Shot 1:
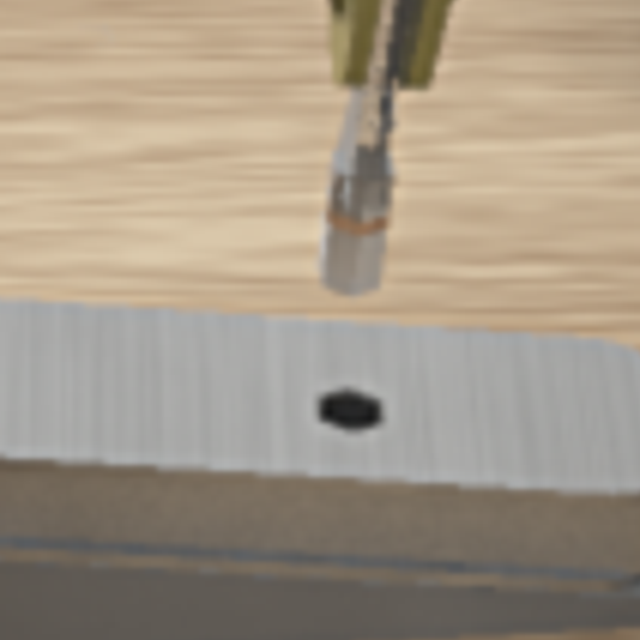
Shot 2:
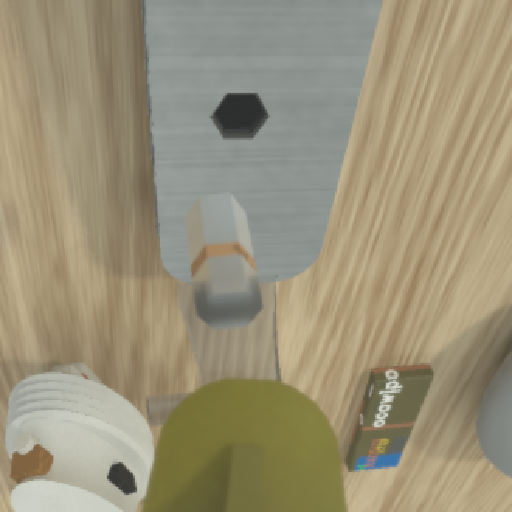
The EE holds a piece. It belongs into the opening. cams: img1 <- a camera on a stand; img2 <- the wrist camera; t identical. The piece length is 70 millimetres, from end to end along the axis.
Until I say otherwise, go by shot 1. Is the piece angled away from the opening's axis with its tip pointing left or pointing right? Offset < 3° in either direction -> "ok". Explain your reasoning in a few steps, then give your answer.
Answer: Tip at (348, 278)
30 mm back along its center line: (376, 65)
If it were straight, that would be at (376, 65)
The difference has a component of 0.0 px right
At about 8.79 px/mm, that's 0.0 / 8.79 = 0.0 mm
Its rear end leans asin(0.0 / 30) = 0° that way
Answer: ok

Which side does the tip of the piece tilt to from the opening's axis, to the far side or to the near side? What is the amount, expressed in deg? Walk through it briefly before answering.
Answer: Tip at (348, 278)
30 mm back along its center line: (376, 65)
If it were straight, that would be at (376, 65)
The difference has a component of 0.0 px to the far side
At about 4.63 px/mm, that's 0.0 / 4.63 = 0.0 mm
Its rear end leans asin(0.0 / 30) = 0° that way
Answer: 0°

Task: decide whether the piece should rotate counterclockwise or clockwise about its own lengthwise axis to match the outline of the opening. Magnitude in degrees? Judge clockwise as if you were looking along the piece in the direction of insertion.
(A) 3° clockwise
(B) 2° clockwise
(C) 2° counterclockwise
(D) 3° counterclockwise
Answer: A

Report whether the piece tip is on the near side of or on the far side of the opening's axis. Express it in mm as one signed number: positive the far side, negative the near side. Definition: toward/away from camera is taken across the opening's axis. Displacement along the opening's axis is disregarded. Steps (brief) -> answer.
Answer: Shot 1: tip at (348, 278), opening at (350, 410)
Shot 2: tip at (215, 212), opening at (240, 116)
Let g be the gap along the axis, d the offset away from shot 1's camera, and s the offset to the right in shot 1
s ≈ -2.3 mm
In shot 1 it looks 15.4 mm out along the axis: 0.81 g + 0.59 d = 15.4
In shot 2 it looks -5.8 mm across the axis (right is positive): 0.94 d - 0.35 s = -5.8
Solving: g = 24.1 mm, d = -7.0 mm
Answer: -7.0

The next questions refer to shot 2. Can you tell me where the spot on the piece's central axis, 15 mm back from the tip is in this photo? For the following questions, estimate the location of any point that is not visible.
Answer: (228, 301)

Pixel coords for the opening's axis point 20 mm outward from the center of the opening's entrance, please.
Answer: (258, 206)

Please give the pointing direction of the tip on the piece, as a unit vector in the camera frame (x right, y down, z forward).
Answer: [-0.14, -0.85, 0.50]

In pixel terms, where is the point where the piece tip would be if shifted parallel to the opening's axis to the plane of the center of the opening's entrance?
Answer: (198, 99)

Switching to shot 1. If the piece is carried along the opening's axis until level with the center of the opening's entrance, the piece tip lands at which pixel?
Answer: (327, 441)
